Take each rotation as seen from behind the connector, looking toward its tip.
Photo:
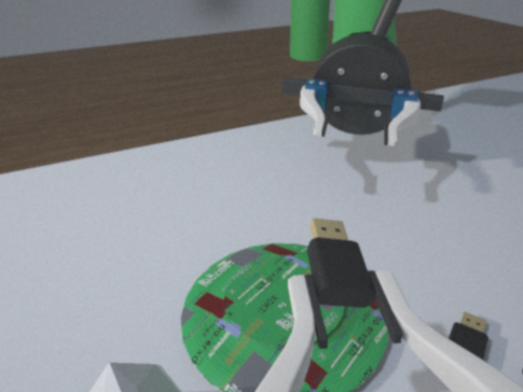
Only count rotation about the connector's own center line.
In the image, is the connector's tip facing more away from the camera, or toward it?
Away

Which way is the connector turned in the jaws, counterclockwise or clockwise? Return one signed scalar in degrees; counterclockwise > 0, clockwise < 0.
-12

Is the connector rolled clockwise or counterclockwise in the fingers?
Clockwise
